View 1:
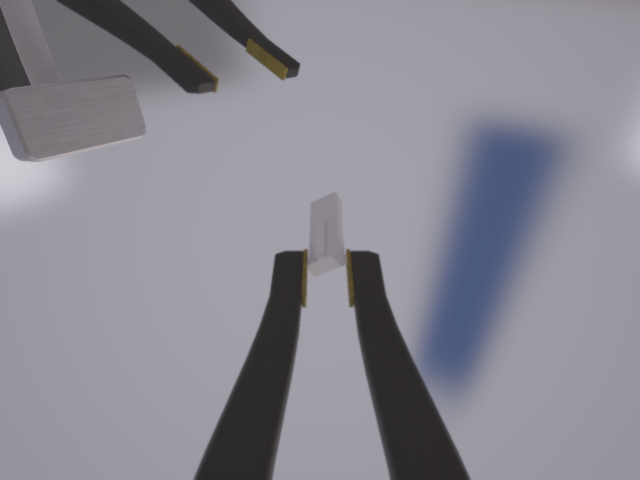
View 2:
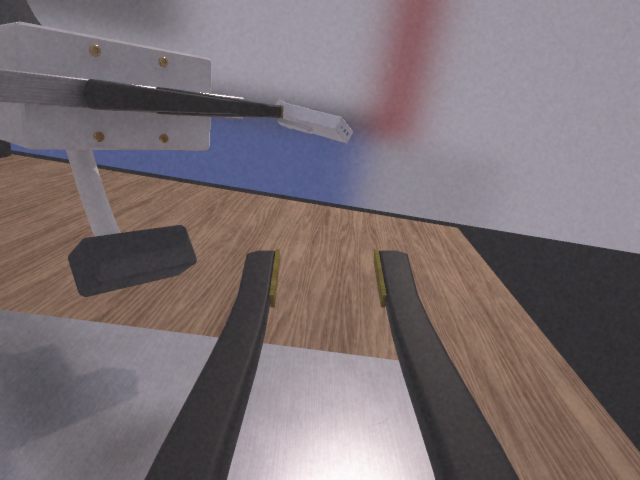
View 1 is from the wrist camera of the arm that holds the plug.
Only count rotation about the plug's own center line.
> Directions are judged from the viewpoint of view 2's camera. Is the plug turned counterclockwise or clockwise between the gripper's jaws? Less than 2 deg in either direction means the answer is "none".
Clockwise

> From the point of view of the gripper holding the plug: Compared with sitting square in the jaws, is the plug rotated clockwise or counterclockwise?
Counterclockwise

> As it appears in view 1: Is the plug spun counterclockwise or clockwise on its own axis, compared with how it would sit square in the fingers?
Counterclockwise

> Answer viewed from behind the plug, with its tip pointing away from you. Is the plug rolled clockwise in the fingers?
No
